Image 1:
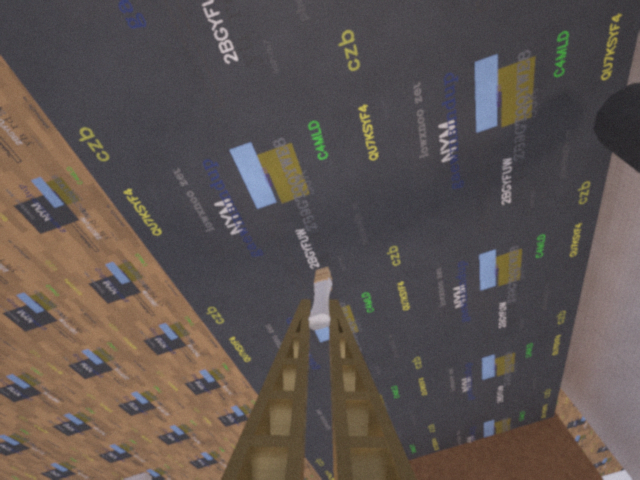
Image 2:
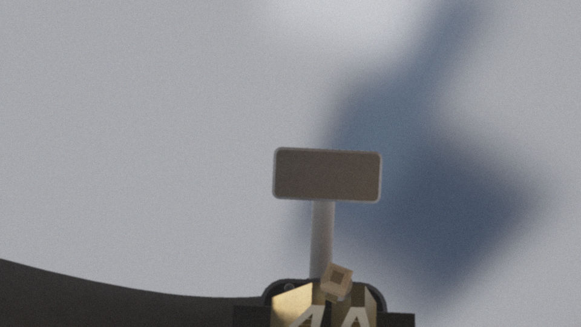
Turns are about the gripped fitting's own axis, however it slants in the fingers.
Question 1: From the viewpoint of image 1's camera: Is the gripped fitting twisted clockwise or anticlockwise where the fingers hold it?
Anticlockwise
